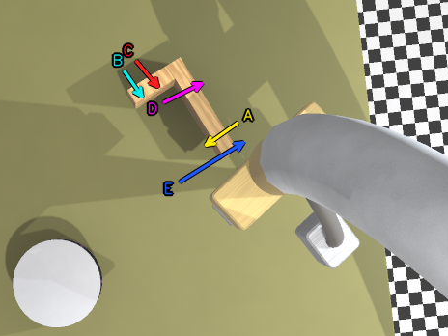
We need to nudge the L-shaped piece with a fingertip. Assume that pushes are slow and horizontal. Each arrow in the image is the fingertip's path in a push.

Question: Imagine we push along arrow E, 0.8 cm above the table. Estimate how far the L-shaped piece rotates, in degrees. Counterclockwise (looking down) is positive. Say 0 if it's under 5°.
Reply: 26

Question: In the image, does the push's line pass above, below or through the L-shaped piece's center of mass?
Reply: Below it

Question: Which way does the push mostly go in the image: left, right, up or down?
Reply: right

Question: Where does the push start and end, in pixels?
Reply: From (180, 181) to (242, 142)
